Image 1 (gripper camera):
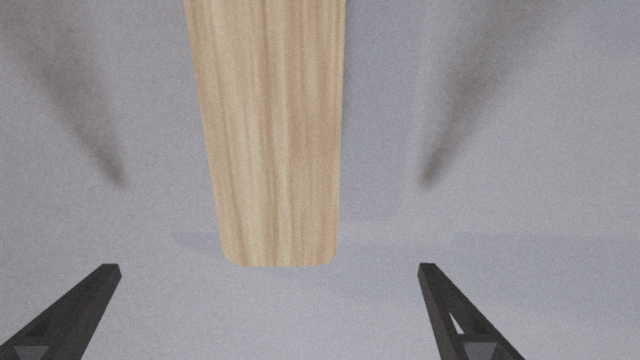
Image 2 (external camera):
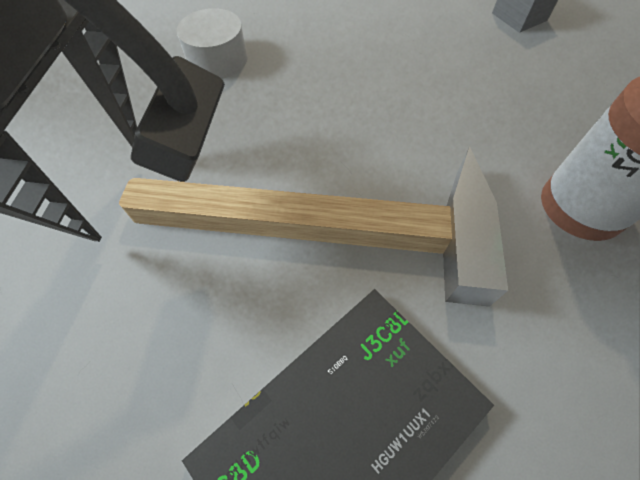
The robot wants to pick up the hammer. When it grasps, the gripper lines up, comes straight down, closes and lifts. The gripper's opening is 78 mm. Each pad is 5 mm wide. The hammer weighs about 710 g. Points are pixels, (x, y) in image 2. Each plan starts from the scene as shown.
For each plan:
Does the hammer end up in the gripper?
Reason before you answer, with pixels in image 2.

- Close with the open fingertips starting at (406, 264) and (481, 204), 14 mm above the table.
Way in: a finger hits the hammer at (486, 190).
Answer: No

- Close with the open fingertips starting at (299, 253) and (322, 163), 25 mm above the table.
Way in: clear.
Between the pads: nothing. They close 3 mm short of it.
Answer: No
